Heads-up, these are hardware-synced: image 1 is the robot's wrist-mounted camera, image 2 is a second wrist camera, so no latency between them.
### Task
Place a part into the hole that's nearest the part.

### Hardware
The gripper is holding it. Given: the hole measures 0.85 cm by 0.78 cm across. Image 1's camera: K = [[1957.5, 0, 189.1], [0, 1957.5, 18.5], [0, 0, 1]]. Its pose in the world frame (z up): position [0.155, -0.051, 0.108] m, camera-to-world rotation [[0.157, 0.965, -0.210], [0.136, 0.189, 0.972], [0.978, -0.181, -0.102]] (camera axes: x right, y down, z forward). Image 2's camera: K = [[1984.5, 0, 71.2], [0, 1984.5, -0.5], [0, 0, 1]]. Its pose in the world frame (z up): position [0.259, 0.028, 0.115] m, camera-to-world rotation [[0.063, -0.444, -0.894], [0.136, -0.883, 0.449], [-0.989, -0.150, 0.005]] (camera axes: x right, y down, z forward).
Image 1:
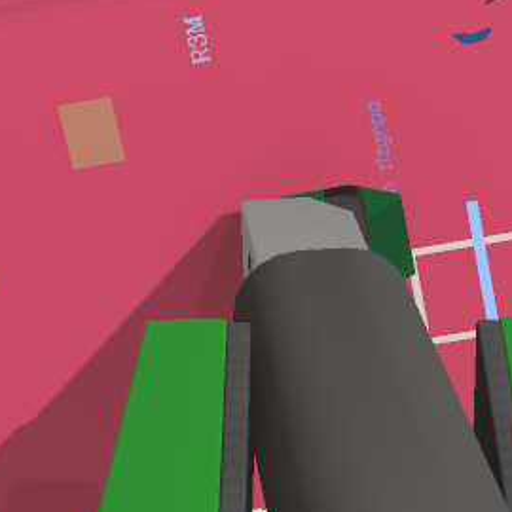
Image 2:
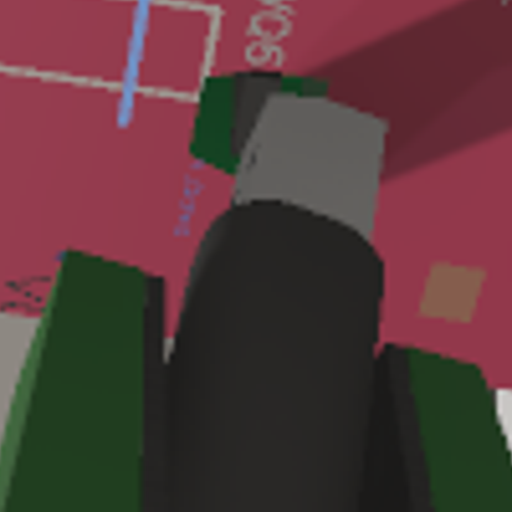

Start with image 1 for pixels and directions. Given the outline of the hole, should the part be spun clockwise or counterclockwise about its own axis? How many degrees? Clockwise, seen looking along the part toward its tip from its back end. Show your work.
Across its tip, its midline runs from (242, 256) to (352, 250)
Matched to the hole, that would run from (243, 265) to (351, 241)
So it's rolled about 10° clockwise
So: counterclockwise, 10 degrees
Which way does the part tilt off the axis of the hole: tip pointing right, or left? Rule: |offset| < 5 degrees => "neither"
left
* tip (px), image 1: (297, 253)
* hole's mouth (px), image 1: (350, 244)
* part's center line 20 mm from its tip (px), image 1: (340, 386)
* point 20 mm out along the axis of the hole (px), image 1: (364, 401)
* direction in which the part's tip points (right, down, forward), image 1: [-0.07, -0.26, 0.96]
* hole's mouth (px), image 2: (256, 125)
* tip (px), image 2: (309, 144)
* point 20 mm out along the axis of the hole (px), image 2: (254, 336)
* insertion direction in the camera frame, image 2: [0.08, -0.53, 0.85]
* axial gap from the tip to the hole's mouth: 0.7 mm
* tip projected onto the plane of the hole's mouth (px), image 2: (309, 138)
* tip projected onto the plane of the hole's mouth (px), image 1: (297, 248)
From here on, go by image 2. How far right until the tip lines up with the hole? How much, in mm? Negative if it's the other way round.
-3.3
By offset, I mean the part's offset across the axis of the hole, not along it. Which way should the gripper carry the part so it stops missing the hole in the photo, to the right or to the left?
It should carry it to the left.
